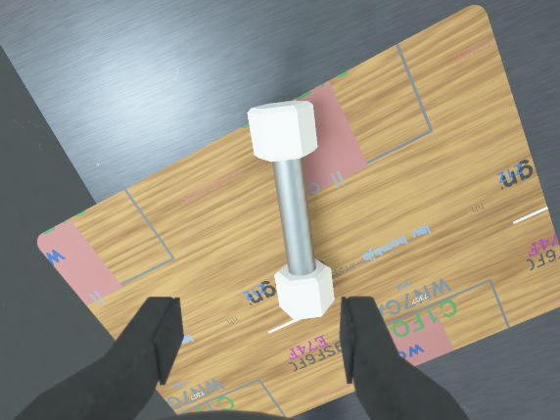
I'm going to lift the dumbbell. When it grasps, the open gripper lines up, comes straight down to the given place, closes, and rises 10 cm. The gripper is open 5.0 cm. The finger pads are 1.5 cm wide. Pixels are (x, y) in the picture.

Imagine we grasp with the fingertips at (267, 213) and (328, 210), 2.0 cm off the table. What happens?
It's held firmly, and lifts cleanly.
